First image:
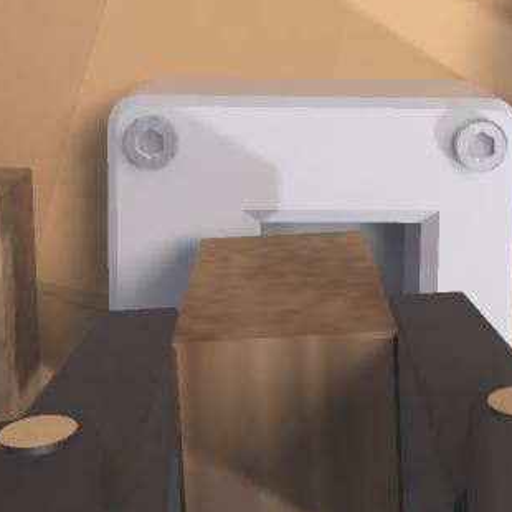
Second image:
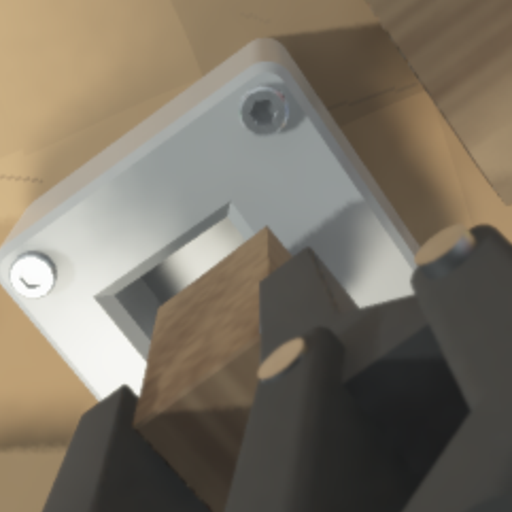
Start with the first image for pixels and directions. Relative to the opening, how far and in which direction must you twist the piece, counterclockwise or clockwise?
Twist it 3° clockwise.
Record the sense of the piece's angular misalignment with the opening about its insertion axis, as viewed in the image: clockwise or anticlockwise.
anticlockwise
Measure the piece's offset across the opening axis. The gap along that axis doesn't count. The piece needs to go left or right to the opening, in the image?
Right
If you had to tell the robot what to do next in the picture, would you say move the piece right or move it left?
I'd say move it right.
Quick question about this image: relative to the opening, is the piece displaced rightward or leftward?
It's displaced leftward.
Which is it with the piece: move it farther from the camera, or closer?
Move it farther from the camera, 2.4 mm.
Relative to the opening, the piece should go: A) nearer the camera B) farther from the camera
B
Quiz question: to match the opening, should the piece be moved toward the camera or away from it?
Away from it
